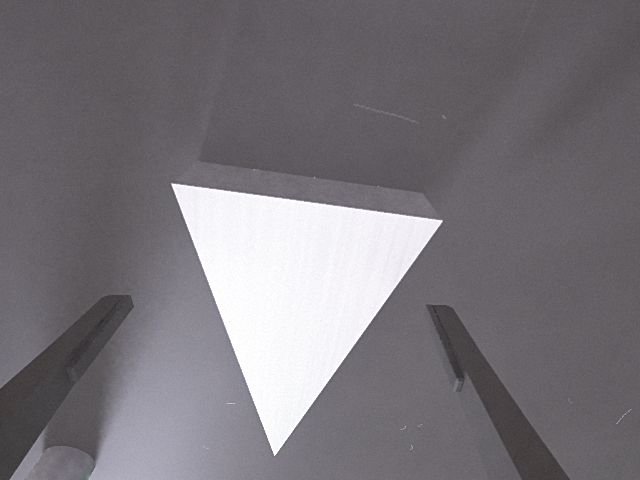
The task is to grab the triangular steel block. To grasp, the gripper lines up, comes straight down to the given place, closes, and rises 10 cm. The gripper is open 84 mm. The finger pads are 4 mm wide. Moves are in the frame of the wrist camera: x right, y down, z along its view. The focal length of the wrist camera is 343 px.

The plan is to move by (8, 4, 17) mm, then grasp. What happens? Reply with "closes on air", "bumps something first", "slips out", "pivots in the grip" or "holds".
holds
